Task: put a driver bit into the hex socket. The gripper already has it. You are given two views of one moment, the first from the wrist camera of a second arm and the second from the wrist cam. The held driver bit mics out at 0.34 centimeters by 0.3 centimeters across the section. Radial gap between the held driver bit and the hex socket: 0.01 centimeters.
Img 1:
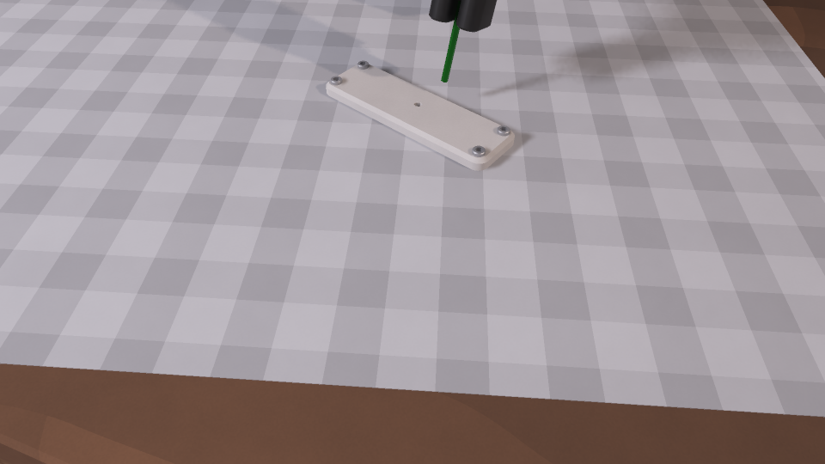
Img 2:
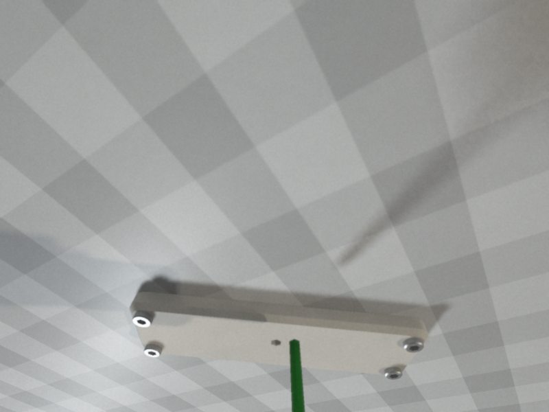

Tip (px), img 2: (294, 342)
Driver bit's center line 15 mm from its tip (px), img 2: (297, 392)
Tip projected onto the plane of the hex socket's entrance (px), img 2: (294, 319)
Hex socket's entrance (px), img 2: (276, 342)
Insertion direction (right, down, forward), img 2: [0.05, -0.58, 0.81]
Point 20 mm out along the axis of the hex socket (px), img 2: (272, 410)
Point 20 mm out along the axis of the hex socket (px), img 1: (418, 67)
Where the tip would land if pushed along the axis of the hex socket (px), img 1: (443, 94)
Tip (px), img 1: (444, 81)
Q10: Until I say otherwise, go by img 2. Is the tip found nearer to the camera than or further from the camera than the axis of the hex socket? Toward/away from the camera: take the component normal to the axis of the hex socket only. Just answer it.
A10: Nearer
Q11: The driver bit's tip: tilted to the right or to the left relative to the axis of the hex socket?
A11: Left
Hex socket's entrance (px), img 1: (417, 104)
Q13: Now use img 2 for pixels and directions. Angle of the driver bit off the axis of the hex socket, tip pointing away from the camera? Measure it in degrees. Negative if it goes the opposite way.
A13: 15
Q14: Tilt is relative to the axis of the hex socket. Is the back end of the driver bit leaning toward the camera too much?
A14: Yes
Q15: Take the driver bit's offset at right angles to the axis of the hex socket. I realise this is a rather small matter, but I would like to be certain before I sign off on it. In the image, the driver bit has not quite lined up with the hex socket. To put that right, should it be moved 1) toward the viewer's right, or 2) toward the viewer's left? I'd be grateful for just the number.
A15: 2
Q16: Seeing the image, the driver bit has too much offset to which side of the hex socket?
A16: The right
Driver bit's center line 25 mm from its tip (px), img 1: (455, 30)
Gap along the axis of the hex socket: 7.5 mm
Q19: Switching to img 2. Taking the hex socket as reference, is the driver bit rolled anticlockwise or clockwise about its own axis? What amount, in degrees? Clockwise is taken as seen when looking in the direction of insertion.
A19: Hard to tell from this view: somewhere between 15° clockwise and 25° anticlockwise. A closer look or another angle would help.
